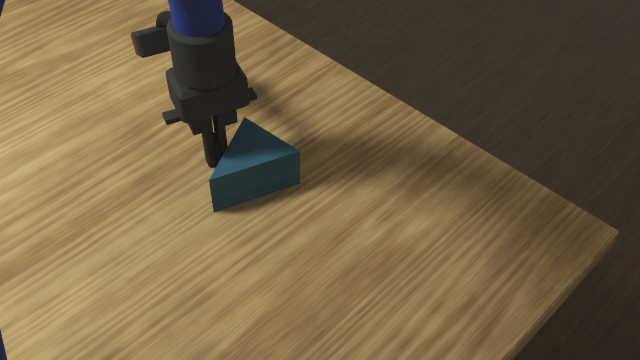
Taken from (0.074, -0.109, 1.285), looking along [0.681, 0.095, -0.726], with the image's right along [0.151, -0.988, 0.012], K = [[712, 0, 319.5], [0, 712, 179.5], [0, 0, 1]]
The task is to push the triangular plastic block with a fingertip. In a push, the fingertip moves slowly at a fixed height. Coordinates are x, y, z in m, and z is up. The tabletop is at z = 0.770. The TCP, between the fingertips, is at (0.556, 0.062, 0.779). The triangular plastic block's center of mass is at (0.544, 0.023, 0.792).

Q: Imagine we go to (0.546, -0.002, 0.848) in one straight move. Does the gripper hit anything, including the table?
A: Yes
